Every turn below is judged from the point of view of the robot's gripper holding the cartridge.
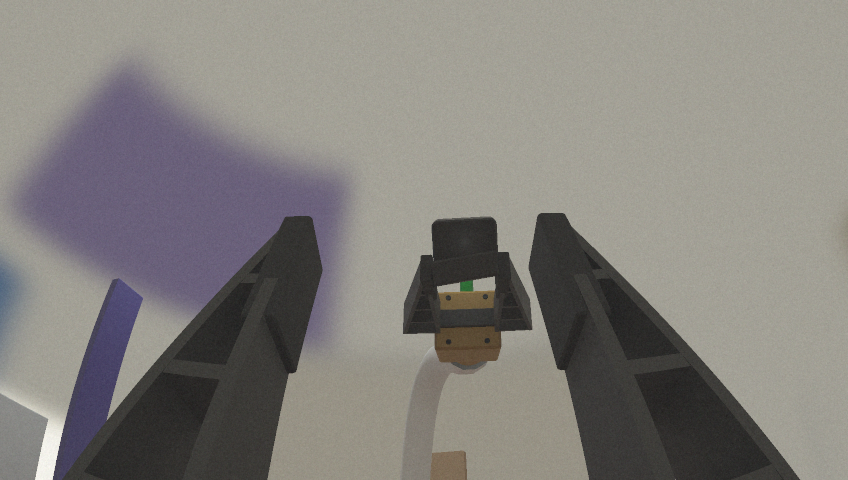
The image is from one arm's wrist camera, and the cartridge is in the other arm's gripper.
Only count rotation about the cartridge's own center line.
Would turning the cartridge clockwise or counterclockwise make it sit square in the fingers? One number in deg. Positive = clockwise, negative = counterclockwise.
-8

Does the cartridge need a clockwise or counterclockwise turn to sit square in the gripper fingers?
Counterclockwise
